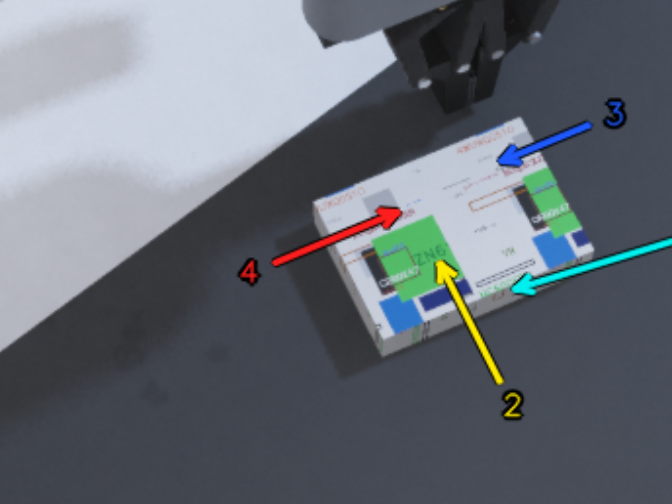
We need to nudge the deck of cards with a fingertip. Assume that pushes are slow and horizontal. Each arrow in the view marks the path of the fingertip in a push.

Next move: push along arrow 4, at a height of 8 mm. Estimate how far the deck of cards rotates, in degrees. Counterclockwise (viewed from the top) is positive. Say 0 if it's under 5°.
-11
